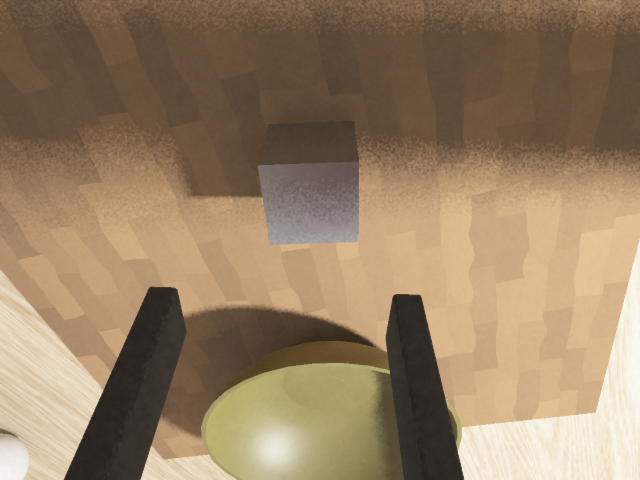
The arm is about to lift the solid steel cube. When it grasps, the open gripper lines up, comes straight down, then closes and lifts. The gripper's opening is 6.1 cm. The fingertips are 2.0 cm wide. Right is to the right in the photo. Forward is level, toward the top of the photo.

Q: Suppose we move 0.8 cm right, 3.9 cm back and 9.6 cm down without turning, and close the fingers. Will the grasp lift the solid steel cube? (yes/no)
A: yes

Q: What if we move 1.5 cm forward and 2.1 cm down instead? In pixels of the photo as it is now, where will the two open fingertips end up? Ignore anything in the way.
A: (191, 225) and (385, 231)

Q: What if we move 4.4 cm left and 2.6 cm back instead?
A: (65, 363) and (249, 368)

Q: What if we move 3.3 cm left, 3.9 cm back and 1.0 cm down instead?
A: (119, 364) and (285, 368)

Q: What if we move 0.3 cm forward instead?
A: (181, 301) and (389, 307)

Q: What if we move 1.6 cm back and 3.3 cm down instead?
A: (212, 274) and (375, 279)

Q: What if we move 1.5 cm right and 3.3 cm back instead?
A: (245, 378) and (424, 383)

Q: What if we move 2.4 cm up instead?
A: (158, 377) and (397, 384)
